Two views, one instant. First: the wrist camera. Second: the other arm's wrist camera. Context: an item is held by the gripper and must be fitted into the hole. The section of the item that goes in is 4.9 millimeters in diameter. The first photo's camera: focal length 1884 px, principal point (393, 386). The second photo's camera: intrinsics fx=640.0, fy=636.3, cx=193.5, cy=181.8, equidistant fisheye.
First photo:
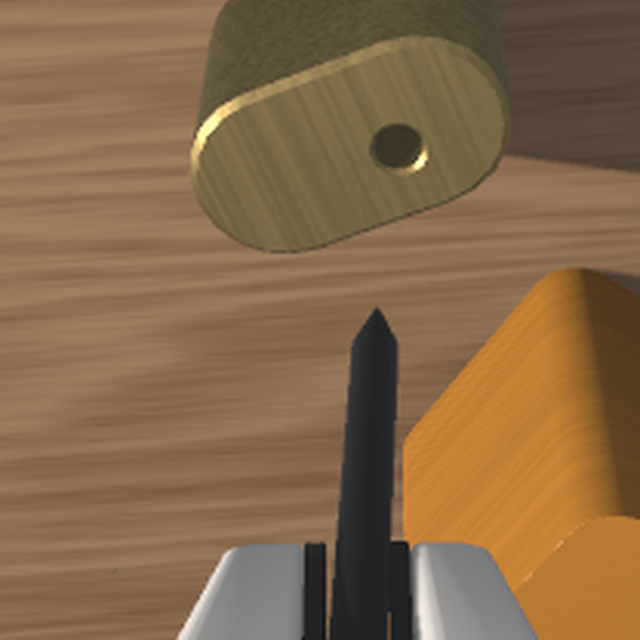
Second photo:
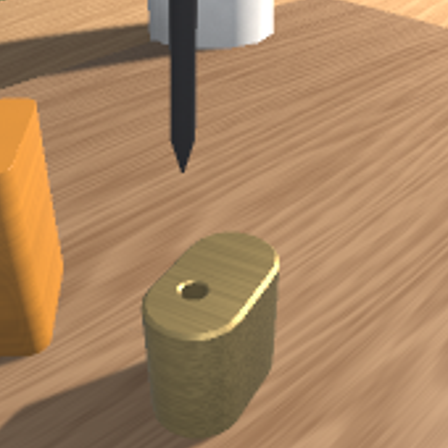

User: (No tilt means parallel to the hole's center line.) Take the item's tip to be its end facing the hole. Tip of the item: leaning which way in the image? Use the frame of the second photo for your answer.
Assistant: Left

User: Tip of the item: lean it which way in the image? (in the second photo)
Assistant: Right

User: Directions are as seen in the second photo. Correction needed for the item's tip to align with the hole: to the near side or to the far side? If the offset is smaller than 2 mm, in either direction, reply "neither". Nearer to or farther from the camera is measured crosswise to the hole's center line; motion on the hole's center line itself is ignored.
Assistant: Near side

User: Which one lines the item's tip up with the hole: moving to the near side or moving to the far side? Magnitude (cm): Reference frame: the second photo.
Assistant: Near side, 0.6 cm
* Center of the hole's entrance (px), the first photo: (398, 149)
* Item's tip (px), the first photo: (377, 311)
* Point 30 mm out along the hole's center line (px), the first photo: (401, 288)
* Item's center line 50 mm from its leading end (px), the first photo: (358, 623)
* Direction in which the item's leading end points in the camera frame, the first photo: [0.02, -0.55, 0.83]
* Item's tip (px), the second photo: (182, 171)
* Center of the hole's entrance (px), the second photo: (193, 289)
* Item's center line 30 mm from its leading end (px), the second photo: (183, 25)
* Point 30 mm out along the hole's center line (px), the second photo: (188, 166)
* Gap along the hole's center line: 2.6 cm
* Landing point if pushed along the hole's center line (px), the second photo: (187, 272)
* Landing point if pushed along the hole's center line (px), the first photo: (377, 191)
